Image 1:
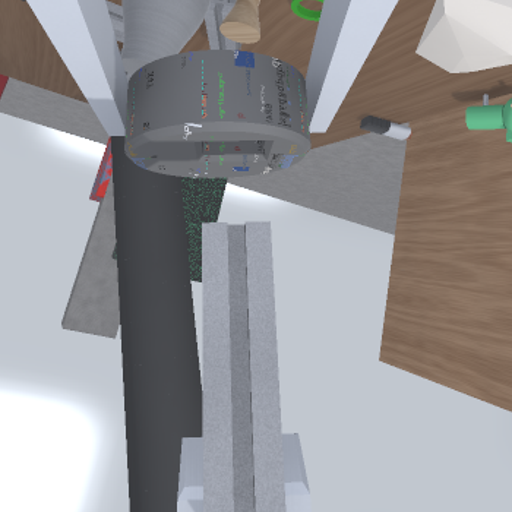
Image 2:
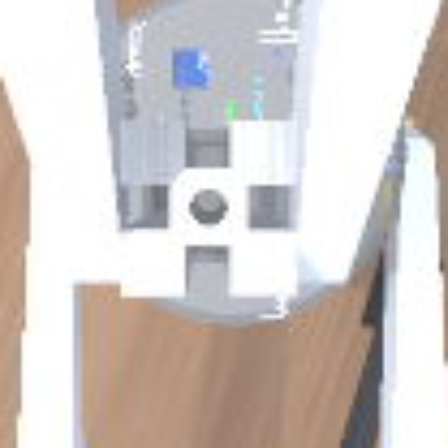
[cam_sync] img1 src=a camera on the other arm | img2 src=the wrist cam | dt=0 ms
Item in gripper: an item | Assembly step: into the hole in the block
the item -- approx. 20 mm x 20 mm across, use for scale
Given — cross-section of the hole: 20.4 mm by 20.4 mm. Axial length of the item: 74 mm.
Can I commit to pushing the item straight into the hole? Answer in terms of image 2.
Yes. It's lined up and straight, so push it straight in.
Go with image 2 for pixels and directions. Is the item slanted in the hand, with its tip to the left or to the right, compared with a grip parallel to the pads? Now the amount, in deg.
0 degrees
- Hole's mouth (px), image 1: (233, 151)
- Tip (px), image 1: (235, 226)
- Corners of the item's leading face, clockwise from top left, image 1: (201, 222), (270, 221), (264, 229), (204, 231)
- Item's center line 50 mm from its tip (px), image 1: (240, 411)
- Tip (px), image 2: (208, 198)
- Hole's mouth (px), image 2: (208, 196)
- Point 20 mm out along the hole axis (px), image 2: (208, 198)
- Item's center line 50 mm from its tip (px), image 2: (208, 203)
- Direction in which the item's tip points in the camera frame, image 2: [0.00, -0.03, 1.00]
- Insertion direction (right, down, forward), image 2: [0.00, -0.03, 1.00]
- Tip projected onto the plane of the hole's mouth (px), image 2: (208, 196)
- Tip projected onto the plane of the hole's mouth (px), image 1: (233, 151)
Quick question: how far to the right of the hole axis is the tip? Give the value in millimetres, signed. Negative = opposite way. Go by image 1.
0.0
